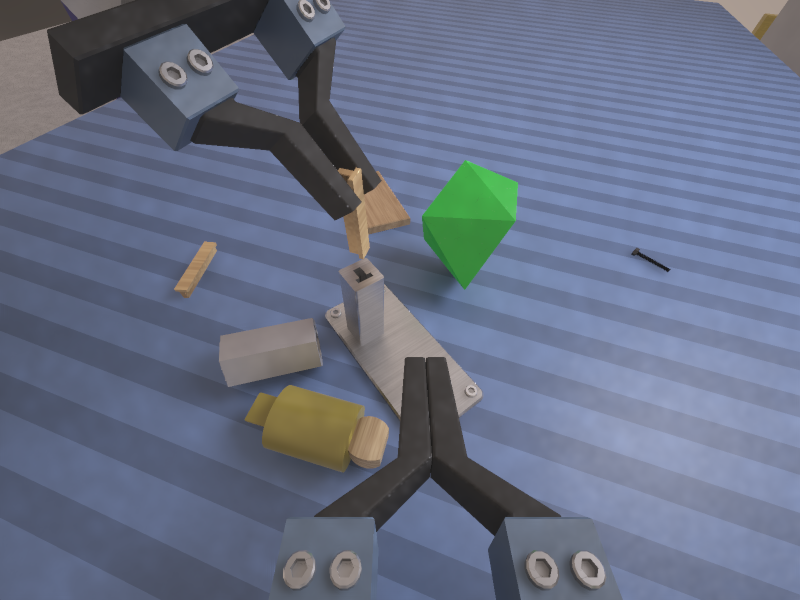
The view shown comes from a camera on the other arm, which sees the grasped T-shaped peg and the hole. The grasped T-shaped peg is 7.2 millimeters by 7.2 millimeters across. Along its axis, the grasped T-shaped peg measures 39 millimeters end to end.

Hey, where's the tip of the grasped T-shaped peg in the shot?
[359, 251]
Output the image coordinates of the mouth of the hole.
[361, 274]
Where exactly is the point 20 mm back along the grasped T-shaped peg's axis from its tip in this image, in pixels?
[353, 216]
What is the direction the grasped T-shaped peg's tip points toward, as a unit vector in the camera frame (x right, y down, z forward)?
[0.00, 0.57, 0.82]
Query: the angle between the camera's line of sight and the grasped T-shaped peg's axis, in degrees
43
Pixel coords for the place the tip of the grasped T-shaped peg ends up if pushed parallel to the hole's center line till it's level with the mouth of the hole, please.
[359, 259]
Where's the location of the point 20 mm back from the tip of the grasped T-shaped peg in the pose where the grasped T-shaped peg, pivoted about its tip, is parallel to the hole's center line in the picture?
[355, 213]
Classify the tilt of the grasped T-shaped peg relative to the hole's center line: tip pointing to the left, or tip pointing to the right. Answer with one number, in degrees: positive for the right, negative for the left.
+3
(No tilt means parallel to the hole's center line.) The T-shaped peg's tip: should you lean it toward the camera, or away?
toward
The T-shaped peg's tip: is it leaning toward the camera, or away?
away
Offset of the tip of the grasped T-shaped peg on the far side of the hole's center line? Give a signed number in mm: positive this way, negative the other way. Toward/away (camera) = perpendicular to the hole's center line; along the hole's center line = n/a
+8.8
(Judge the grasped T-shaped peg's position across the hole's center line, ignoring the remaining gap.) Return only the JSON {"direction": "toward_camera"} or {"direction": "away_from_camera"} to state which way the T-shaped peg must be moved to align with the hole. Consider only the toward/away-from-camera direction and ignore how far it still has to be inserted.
{"direction": "toward_camera"}
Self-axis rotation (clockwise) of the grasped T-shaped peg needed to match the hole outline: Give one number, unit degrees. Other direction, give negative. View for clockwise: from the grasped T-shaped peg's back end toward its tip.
+35
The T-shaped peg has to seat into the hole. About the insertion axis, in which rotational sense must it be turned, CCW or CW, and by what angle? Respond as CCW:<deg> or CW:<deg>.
CW:35
